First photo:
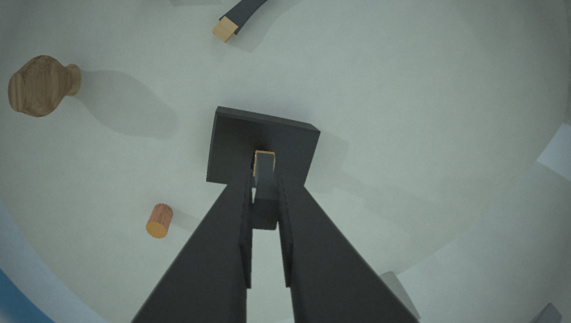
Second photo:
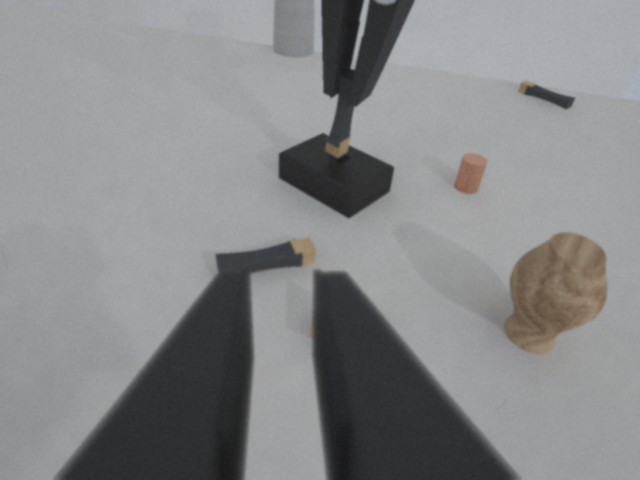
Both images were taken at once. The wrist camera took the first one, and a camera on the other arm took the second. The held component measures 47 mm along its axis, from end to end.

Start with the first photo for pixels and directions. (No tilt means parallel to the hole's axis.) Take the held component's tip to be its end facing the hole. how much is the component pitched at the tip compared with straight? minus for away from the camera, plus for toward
-3°
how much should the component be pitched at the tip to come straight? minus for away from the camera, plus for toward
+3°
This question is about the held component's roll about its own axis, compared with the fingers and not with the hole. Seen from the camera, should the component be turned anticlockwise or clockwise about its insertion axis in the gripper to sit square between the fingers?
Anticlockwise
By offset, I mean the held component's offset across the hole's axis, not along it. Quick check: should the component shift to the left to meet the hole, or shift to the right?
It should shift to the left.
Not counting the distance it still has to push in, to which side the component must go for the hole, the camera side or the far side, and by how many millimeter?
To the far side, 3.1 mm.
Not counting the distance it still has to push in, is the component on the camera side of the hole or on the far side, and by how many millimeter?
On the camera side, 3.1 mm.
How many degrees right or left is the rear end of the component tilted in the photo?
6° left.
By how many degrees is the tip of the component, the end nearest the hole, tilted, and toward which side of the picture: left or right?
6° to the right
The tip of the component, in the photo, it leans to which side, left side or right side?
right
